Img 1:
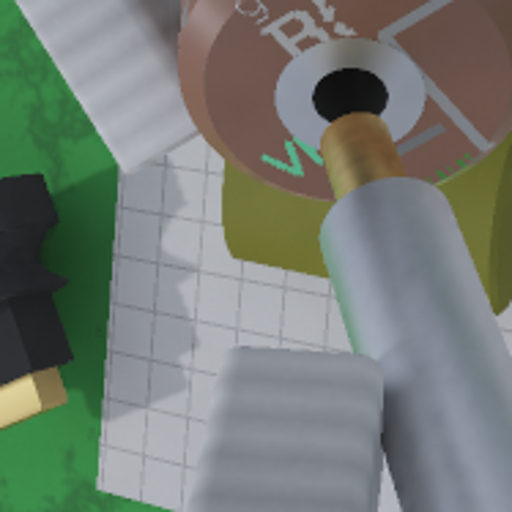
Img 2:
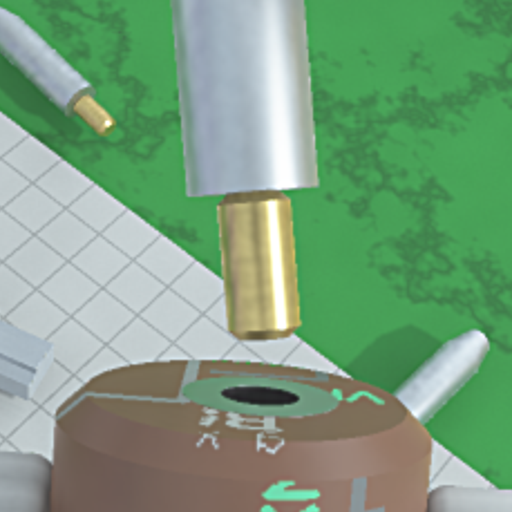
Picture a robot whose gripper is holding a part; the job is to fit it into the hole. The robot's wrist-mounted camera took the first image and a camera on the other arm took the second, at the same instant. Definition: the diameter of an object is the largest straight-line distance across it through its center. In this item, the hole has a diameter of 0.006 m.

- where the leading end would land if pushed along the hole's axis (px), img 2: [260, 396]
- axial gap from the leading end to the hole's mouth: 4.5 mm
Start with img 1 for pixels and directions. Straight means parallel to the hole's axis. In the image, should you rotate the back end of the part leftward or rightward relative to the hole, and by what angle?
Leftward, 11°
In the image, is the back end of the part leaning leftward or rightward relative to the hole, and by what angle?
Rightward, 11°
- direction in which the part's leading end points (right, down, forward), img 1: [-0.24, -0.64, 0.73]
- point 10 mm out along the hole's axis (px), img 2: [270, 265]
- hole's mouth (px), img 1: [350, 97]
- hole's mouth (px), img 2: [260, 396]
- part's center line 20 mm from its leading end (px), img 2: [243, 70]
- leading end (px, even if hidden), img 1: [352, 133]
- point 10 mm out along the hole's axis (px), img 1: [354, 181]
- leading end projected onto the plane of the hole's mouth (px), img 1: [350, 97]
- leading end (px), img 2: [264, 338]
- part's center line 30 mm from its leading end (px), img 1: [456, 427]
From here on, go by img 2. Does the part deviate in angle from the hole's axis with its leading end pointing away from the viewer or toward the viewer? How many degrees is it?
toward, 6°
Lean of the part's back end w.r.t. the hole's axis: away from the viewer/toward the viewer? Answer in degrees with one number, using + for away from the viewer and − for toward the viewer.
6
